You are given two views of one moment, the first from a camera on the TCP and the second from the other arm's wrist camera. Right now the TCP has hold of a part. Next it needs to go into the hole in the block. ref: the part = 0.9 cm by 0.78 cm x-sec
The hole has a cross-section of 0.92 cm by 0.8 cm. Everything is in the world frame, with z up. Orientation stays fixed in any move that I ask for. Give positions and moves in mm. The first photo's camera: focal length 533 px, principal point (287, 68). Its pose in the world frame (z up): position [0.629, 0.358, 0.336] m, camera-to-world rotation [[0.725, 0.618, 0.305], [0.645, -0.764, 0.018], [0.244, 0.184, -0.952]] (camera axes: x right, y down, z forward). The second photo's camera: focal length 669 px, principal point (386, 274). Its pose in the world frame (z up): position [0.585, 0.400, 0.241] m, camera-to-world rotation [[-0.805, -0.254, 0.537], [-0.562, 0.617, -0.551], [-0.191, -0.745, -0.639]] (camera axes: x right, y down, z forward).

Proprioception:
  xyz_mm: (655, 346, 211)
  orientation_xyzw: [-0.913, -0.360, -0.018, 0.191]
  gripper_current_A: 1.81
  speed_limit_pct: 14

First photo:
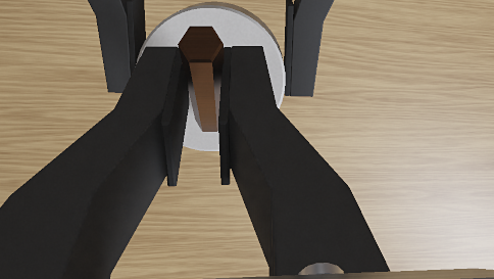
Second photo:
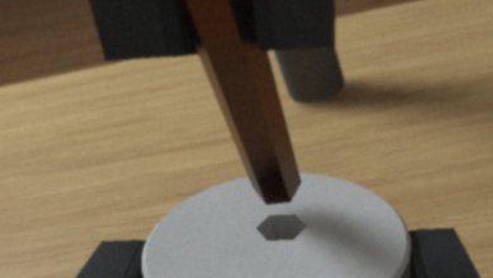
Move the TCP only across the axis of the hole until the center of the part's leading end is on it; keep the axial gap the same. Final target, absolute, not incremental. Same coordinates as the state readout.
(649, 352, 211)
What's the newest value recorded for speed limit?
14%
